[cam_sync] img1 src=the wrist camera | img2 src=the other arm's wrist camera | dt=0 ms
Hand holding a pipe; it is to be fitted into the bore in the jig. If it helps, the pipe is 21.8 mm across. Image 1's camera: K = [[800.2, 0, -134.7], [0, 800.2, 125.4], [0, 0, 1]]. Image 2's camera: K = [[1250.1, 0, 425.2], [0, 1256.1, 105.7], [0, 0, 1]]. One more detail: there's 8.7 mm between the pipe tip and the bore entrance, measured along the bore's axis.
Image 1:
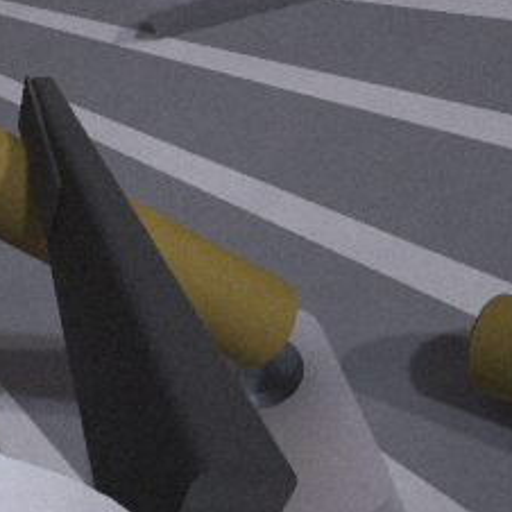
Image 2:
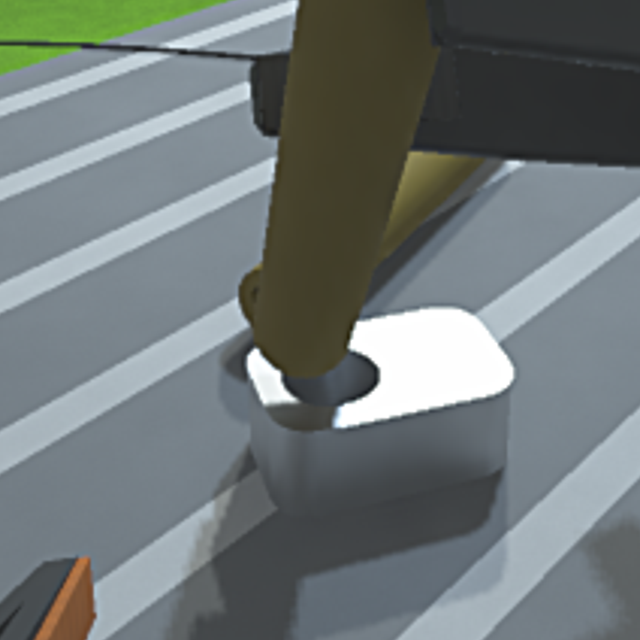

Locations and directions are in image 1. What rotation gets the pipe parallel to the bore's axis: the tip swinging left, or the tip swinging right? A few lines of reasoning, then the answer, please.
Tip at [260, 322]
50 mm back along its center line: [70, 221]
If it were straight, that would be at [182, 155]
The difference has a component of 131.1 px left
At about 4.87 px/mm, that's 131.1 / 4.87 = 26.9 mm
Its back end leans asin(26.9 / 50) = 33° that way, so its tip points right
=> Left

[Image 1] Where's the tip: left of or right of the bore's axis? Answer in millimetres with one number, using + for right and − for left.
6.4

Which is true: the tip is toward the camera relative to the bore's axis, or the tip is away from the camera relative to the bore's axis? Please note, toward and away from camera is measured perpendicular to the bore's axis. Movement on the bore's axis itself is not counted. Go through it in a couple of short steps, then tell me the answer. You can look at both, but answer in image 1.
Image 1: tip at [260, 322], bore at [251, 370]
Image 2: tip at [303, 330], bore at [331, 375]
Let g be the gap along the axis, d the offset away from image 1's camera, and s the offset to the right in image 1
s ≈ 6.4 mm
In image 1 it looks 8.7 mm out along the axis: 0.66 g + 0.75 d - 0.02 s = 8.7
In image 2 it looks 9.6 mm out along the axis: 0.81 g - 0.21 d + 0.54 s = 9.6
Solving: g = 8.7 mm, d = 4.1 mm
=> Away

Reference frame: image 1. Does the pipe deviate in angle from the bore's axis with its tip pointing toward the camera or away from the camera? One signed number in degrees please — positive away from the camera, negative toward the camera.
-6

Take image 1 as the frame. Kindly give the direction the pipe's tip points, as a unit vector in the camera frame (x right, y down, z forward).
[0.88, 0.47, 0.08]

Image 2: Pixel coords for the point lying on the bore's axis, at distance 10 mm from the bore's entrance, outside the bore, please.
[331, 336]

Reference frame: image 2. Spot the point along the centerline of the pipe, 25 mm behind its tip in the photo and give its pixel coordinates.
[314, 279]

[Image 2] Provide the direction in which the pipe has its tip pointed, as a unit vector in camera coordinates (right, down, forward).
[-0.17, 0.55, 0.82]

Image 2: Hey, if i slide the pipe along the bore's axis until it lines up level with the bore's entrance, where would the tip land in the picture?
[303, 364]

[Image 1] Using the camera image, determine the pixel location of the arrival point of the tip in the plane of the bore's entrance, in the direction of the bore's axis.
[272, 347]

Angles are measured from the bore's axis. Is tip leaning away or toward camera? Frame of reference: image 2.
away

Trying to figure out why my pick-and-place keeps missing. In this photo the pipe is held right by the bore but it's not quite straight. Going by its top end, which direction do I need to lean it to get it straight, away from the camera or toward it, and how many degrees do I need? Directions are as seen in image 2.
Away from the camera, 33°

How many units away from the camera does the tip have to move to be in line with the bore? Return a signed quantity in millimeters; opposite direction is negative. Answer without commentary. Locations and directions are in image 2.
-4.5

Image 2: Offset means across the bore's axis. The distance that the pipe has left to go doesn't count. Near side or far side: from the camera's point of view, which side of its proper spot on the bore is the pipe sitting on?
Far side
